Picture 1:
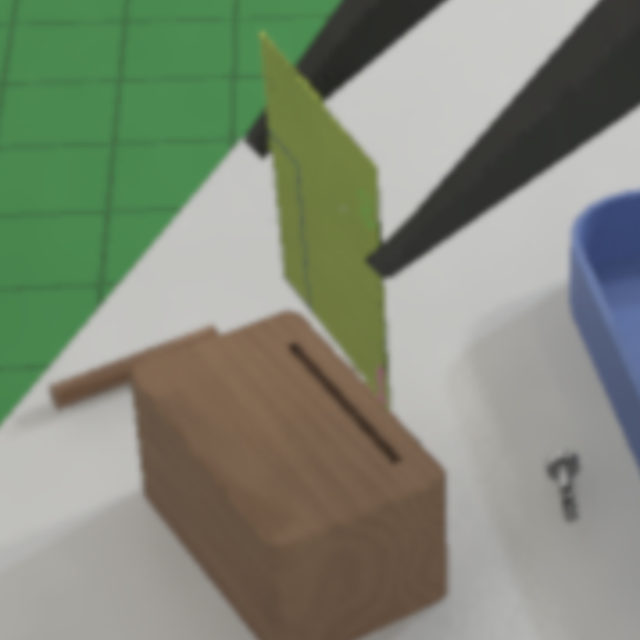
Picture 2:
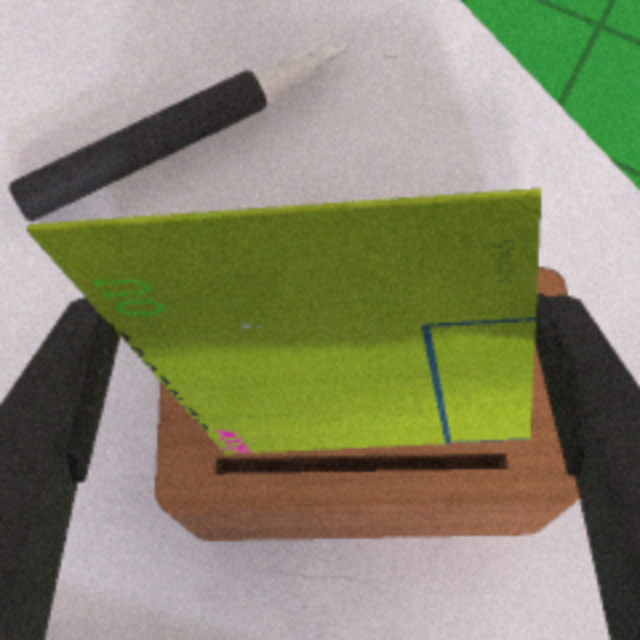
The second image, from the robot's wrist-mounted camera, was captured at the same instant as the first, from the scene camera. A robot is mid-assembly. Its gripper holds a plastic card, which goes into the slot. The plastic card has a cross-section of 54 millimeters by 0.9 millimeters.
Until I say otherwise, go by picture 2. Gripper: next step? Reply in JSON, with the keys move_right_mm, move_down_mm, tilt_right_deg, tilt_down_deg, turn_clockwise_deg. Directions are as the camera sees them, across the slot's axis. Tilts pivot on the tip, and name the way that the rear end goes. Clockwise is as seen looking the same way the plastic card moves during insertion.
{"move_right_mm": -2.4, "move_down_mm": -0.1, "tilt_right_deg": 8, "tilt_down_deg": 5, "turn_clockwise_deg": 0}
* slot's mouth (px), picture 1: [343, 401]
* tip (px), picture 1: [336, 342]
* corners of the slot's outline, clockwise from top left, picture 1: [285, 345], [296, 341], [403, 460], [393, 464]
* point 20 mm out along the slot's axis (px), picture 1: [340, 342]
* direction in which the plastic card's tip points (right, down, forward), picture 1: [-0.12, 0.71, 0.70]
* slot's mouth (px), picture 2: [361, 463]
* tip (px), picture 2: [375, 444]
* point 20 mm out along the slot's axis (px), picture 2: [361, 442]
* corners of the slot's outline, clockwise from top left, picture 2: [215, 457], [506, 452], [507, 469], [215, 474]
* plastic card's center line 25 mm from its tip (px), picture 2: [356, 399]
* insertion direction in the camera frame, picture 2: [-0.02, 0.34, 0.94]
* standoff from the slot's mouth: 1.81 cm
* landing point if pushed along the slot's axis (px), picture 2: [374, 463]
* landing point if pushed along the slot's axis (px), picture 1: [339, 396]
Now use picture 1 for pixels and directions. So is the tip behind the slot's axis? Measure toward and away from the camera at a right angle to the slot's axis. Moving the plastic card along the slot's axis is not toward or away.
yes
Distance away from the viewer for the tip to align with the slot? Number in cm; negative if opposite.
-0.22
